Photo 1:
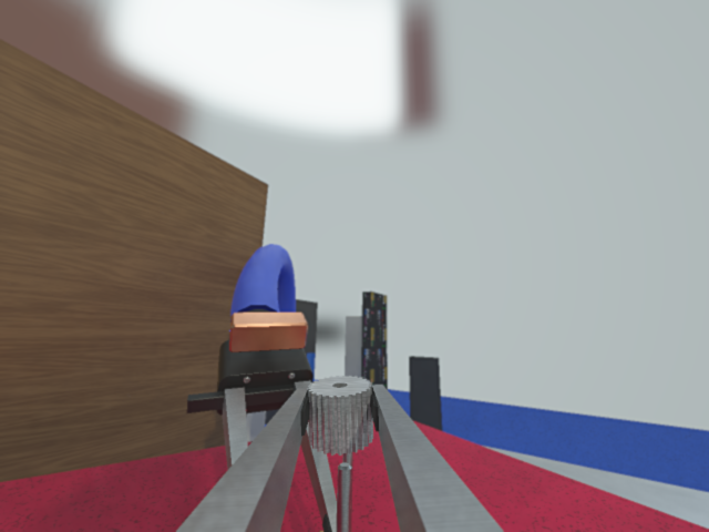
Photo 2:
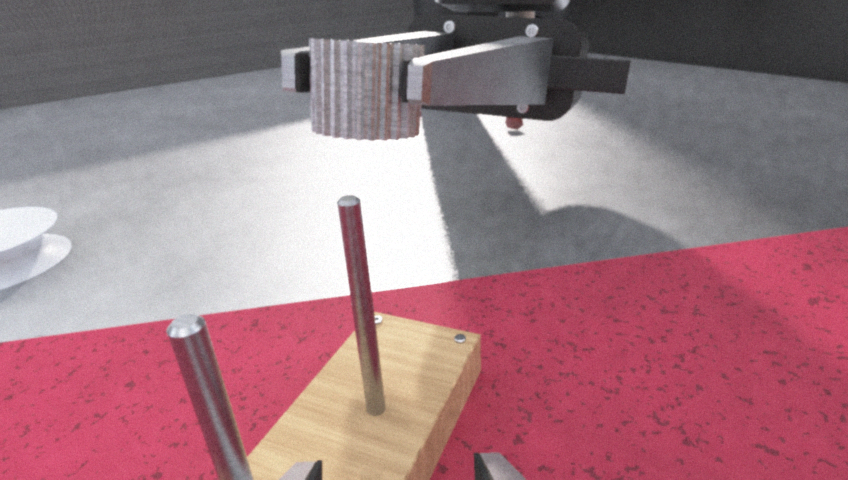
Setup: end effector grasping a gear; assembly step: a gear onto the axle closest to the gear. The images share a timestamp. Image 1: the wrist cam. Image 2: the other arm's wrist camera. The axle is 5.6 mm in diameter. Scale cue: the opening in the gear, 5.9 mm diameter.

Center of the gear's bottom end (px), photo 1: (341, 436)
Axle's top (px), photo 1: (344, 464)
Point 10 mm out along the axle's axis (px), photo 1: (345, 437)
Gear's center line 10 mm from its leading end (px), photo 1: (340, 410)
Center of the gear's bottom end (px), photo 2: (366, 131)
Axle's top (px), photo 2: (348, 197)
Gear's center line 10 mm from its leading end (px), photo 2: (366, 87)
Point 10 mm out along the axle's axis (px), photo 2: (342, 156)
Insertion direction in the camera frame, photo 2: [0.05, 0.88, 0.46]
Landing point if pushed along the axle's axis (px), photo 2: (371, 183)
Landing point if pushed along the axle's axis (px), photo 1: (340, 475)
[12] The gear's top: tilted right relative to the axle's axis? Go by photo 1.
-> No
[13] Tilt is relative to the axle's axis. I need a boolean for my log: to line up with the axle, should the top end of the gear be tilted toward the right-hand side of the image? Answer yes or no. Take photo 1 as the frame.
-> yes
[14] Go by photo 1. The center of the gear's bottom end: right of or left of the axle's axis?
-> Left
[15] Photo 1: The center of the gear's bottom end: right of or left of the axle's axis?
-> Left
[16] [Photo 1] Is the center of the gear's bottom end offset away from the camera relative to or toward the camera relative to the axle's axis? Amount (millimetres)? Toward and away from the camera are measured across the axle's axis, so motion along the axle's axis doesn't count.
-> 9.1 mm toward
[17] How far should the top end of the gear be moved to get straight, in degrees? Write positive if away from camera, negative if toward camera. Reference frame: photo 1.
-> +9°
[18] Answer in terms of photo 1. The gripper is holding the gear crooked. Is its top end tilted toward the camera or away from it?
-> toward
